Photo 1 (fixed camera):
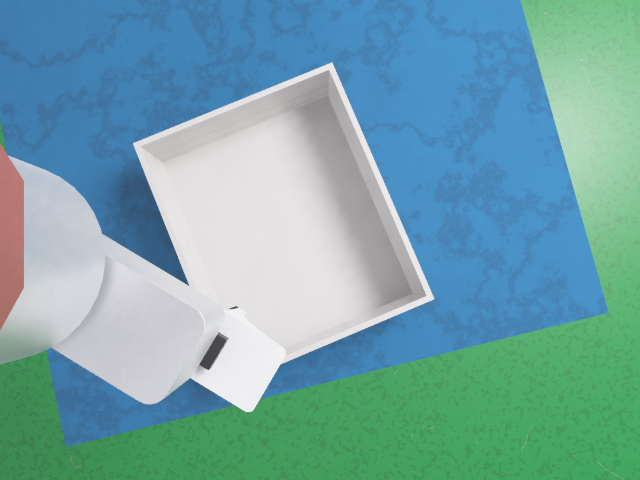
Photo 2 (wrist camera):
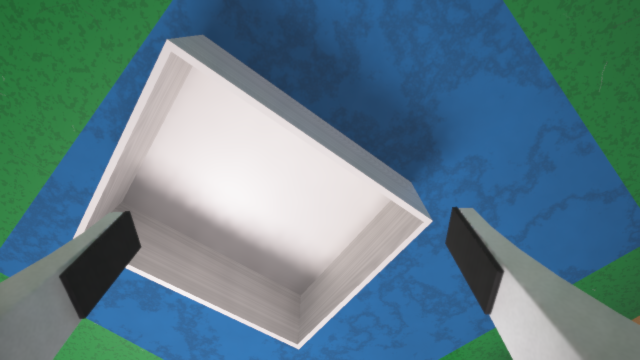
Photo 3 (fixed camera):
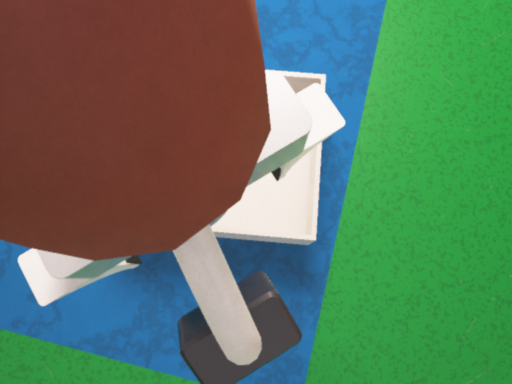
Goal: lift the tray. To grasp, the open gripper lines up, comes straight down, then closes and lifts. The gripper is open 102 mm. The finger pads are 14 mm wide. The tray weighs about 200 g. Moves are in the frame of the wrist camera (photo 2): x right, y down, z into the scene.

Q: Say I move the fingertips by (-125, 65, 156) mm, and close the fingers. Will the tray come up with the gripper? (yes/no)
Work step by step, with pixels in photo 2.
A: Open fingertips: (92, 279) and (217, 278)
Their height above the table: 29 mm
Way in: a finger hits the tray at (211, 307).
Answer: no

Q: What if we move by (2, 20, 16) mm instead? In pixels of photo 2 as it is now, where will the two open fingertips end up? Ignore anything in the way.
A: (165, 276) and (436, 273)

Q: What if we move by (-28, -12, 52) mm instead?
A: (140, 188) and (349, 185)

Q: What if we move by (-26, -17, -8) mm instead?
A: (36, 176) and (373, 171)

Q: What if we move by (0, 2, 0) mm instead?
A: (137, 233) and (447, 229)
